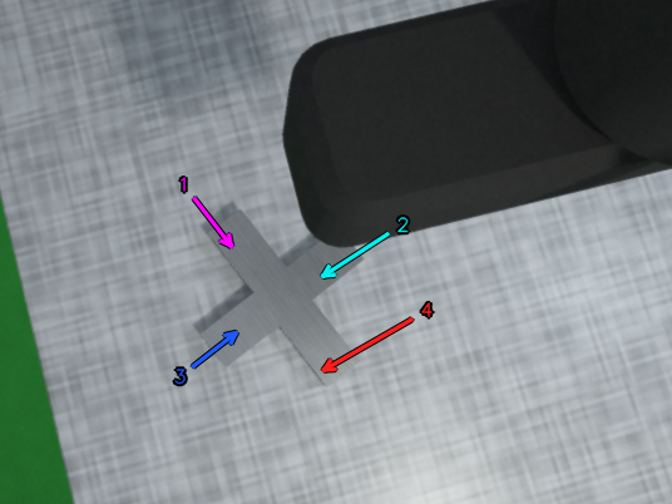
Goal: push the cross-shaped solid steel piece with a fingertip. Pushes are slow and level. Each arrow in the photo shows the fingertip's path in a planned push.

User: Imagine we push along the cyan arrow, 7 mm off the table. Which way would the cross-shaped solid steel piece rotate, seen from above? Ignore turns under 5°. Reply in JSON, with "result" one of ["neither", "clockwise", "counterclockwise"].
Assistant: {"result": "neither"}
